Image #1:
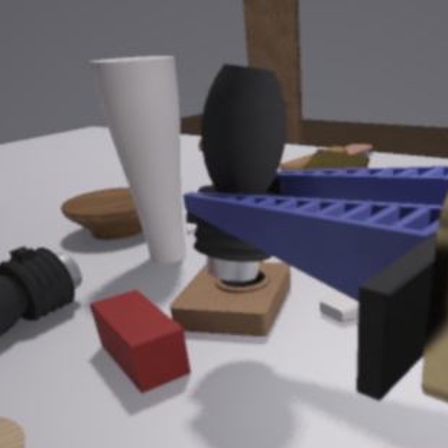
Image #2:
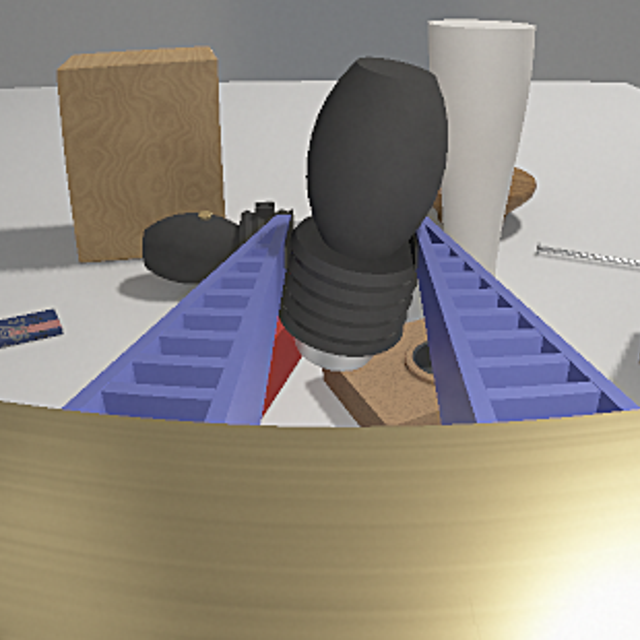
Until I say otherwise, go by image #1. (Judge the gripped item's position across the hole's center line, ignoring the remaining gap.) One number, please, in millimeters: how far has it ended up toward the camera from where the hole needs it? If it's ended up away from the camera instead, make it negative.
+42.7 mm
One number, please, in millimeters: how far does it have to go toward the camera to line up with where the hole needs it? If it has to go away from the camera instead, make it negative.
-42.7 mm
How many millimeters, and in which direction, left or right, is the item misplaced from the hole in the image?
4.5 mm, left
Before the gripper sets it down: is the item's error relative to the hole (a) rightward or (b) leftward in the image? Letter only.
b
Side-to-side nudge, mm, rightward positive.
4.5 mm
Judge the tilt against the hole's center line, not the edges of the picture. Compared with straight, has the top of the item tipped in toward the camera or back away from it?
It has tipped 4 degrees back away from the camera.
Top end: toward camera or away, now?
away
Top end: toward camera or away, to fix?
toward
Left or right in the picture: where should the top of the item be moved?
Left
